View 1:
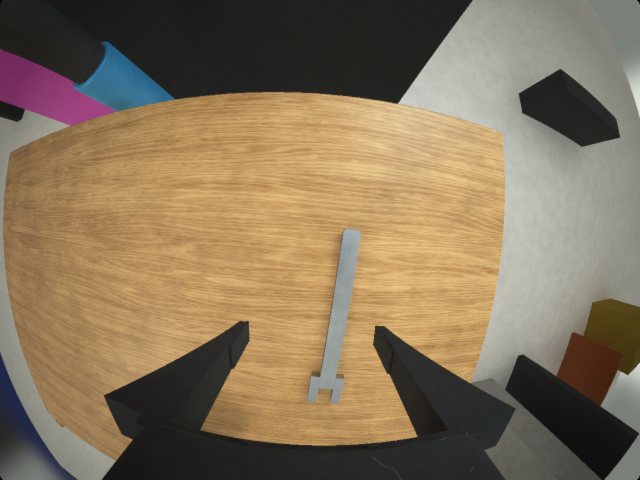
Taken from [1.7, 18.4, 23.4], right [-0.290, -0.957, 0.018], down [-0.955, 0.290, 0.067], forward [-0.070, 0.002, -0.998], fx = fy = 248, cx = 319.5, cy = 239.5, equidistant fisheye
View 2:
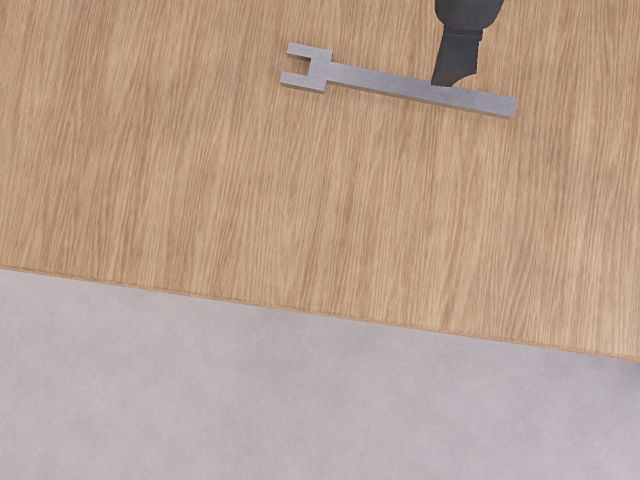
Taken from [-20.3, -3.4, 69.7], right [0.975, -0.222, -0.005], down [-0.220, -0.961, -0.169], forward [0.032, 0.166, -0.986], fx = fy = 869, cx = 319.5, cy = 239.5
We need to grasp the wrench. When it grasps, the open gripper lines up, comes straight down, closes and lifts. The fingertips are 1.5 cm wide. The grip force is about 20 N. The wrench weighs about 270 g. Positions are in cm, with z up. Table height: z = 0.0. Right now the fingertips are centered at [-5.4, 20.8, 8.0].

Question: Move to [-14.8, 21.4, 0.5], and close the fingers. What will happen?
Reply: It's held firmly, and lifts cleanly.

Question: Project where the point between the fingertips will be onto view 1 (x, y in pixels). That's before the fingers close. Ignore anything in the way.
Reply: [333, 378]

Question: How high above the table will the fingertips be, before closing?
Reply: 0.5 cm
